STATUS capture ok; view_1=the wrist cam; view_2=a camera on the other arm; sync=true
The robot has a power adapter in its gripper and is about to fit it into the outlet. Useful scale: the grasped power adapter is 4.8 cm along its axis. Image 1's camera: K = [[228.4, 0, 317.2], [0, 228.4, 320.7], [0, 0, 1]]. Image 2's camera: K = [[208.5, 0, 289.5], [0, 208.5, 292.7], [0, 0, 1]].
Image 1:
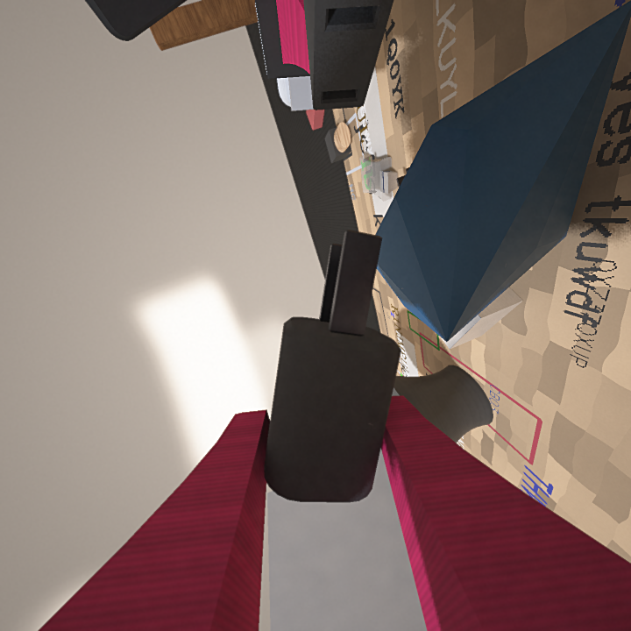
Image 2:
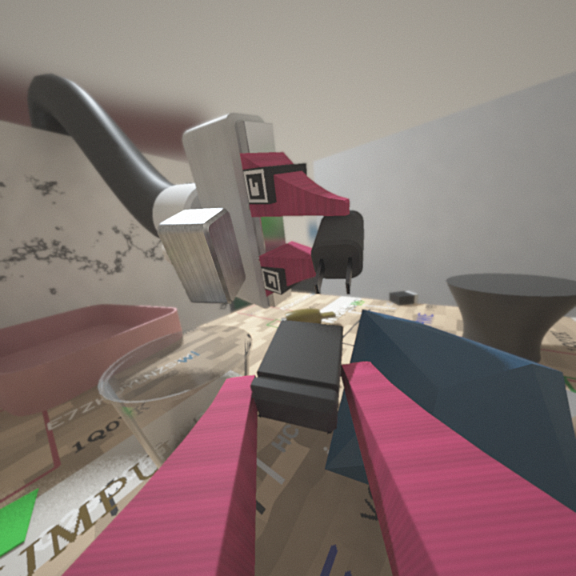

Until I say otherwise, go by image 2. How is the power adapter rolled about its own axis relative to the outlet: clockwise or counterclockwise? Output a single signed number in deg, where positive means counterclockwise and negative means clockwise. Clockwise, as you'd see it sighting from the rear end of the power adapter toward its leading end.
-6
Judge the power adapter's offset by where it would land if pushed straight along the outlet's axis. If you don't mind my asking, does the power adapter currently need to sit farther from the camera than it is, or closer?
farther
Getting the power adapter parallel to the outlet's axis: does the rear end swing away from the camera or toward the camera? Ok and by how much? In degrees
14° away
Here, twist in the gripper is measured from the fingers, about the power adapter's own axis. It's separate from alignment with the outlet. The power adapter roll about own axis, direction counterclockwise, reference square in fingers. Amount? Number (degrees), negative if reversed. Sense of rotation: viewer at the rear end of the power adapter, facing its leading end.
-5
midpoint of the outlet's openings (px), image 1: (345, 64)
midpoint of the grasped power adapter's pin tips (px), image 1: (353, 240)
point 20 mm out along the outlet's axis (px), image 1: (353, 189)
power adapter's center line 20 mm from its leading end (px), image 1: (336, 338)
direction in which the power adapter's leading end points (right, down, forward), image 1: [0.16, -0.98, -0.13]
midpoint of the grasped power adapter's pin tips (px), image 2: (331, 289)
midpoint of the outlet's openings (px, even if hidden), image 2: (311, 336)
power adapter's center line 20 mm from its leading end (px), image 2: (336, 260)
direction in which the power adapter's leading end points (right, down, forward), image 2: [-0.25, 0.71, -0.66]
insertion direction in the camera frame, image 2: [-0.26, 0.52, -0.81]
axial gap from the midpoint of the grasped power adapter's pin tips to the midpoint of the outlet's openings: 28.1 mm
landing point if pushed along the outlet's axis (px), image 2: (322, 337)
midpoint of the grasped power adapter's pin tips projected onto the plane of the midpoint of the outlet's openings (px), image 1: (341, 82)
